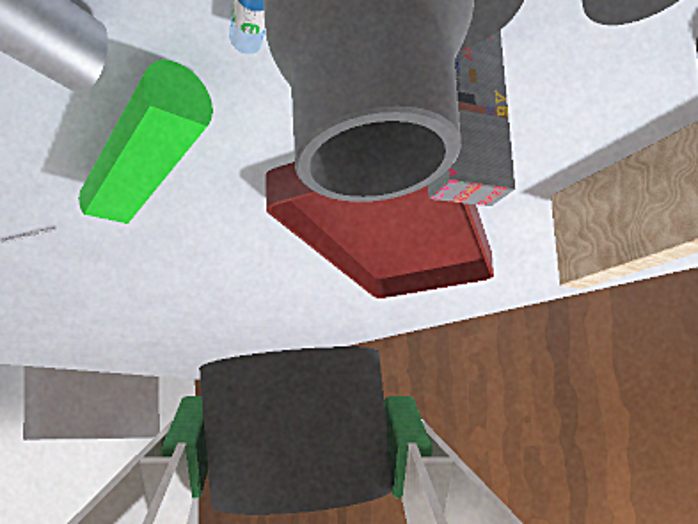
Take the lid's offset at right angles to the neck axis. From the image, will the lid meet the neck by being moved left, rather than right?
No

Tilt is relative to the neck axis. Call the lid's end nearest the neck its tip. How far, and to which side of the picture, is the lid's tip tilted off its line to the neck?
2.4° to the left

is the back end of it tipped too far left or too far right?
right

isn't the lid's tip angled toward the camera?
yes

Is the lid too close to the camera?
No.

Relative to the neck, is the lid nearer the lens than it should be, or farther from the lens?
Farther

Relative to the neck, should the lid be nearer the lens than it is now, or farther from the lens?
Nearer
